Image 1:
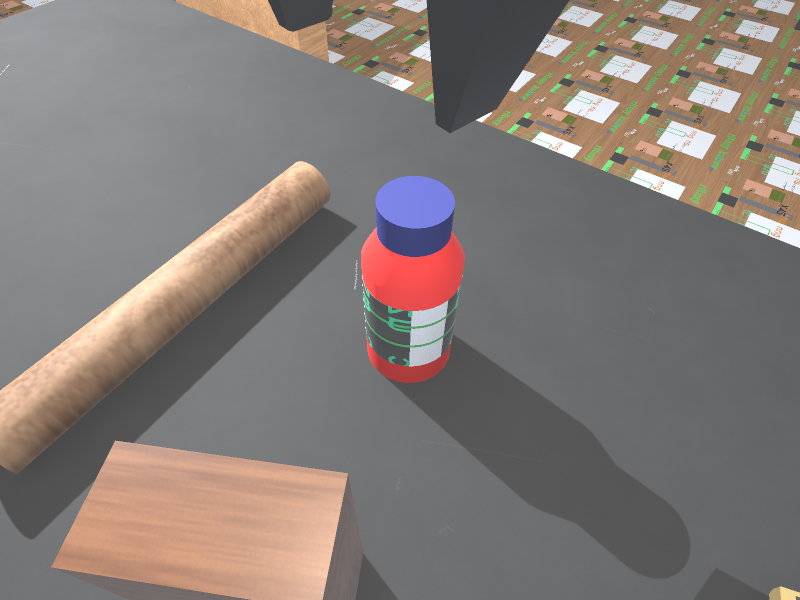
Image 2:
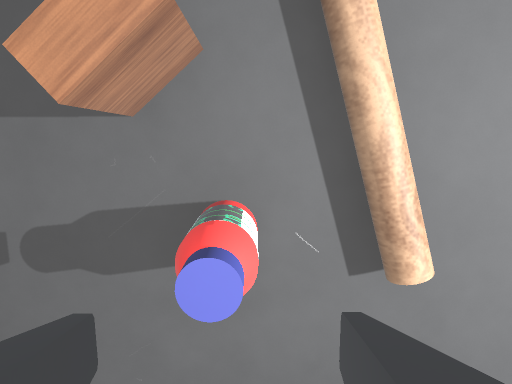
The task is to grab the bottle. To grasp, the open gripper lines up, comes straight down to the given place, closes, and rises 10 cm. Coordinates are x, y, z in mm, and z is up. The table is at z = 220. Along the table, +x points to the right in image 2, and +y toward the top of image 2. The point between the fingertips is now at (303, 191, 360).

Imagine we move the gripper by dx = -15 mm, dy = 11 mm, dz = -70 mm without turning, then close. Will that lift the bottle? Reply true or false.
false

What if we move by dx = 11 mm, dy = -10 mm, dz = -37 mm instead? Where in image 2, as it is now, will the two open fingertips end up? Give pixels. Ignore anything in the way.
(171, 307) and (343, 306)

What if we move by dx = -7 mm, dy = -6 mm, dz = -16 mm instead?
(97, 327) and (303, 326)
